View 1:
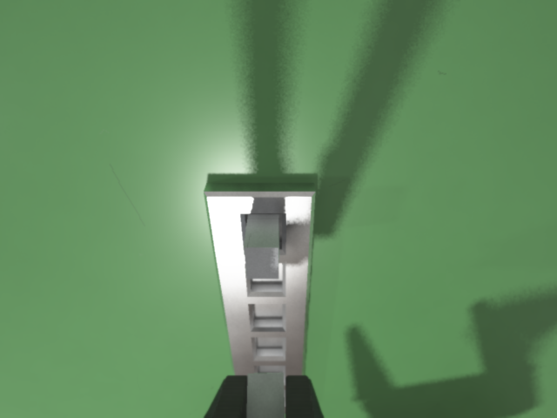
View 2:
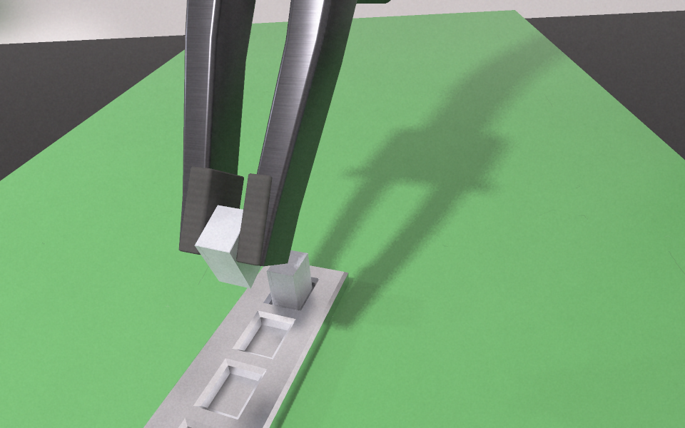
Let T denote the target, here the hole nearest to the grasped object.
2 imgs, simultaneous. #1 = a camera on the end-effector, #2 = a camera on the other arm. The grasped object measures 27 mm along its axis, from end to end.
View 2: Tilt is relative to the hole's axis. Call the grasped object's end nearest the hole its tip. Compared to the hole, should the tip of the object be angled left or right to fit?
Left.

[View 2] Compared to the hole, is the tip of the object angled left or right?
Right.

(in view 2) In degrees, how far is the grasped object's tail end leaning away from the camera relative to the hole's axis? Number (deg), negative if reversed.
-17.3

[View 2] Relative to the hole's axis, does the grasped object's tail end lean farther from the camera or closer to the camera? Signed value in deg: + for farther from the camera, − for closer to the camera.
-17.3

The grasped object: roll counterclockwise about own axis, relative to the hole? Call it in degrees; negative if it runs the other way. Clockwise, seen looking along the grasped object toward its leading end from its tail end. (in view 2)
-0.1

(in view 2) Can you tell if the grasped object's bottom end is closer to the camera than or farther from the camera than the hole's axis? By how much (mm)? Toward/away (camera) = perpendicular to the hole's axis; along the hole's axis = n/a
Closer, 6.7 mm

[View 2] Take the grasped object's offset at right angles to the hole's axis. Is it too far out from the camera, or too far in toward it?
Too far in toward the camera, 6.7 mm.
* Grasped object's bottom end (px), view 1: (266, 376)
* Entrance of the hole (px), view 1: (265, 280)
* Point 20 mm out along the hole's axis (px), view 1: (264, 312)
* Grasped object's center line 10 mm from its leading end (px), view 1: (266, 403)
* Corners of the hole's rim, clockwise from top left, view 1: (248, 266), (282, 266), (282, 294), (250, 294)
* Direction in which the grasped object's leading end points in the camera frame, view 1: [-0.03, -0.82, 0.57]
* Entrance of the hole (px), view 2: (265, 333)
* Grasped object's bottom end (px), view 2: (244, 265)
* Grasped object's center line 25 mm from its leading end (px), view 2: (224, 230)
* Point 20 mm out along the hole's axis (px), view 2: (258, 302)
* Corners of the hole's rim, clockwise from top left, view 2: (259, 314), (290, 321), (271, 354), (237, 346)
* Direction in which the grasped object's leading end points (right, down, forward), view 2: [0.15, 0.60, 0.78]
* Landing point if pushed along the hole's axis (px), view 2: (262, 345)
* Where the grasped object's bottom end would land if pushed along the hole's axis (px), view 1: (270, 289)
